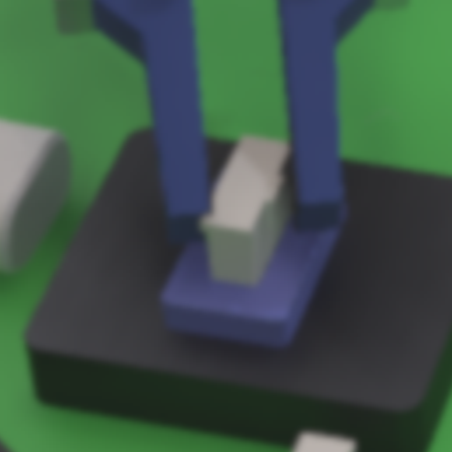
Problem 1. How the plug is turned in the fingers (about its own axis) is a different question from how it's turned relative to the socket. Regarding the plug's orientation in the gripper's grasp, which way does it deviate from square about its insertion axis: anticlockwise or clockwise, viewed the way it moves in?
Clockwise
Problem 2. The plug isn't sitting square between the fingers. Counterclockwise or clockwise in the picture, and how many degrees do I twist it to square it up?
Counterclockwise, 23°
